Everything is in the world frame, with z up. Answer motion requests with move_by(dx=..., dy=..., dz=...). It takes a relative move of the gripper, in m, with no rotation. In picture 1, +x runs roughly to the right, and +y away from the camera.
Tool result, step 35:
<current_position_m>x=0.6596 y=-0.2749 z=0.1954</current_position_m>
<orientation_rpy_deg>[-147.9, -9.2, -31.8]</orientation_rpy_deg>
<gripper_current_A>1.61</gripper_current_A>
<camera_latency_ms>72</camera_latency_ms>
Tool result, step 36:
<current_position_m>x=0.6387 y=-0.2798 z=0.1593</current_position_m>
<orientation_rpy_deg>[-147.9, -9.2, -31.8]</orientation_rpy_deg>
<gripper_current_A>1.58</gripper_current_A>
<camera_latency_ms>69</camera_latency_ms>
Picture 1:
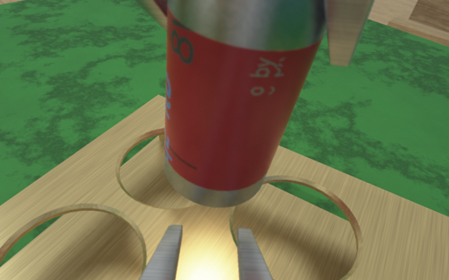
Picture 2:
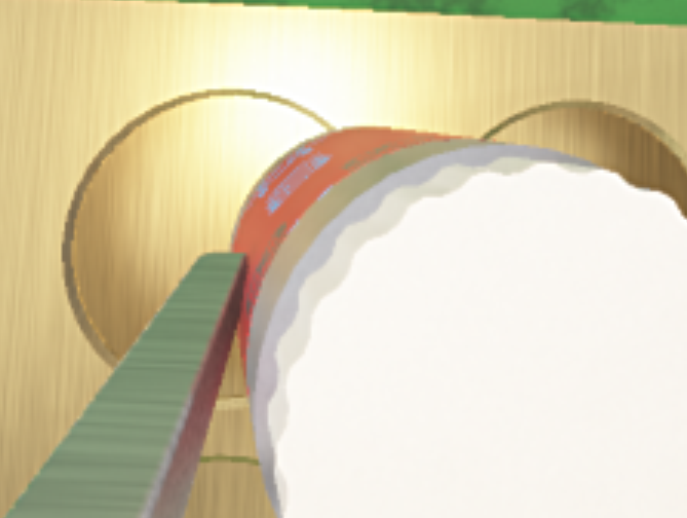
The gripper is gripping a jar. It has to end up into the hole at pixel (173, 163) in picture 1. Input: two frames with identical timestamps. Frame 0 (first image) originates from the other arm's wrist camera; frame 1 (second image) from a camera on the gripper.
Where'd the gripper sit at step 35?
x=0.6596 y=-0.2749 z=0.1954
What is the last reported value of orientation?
[-147.9, -9.2, -31.8]
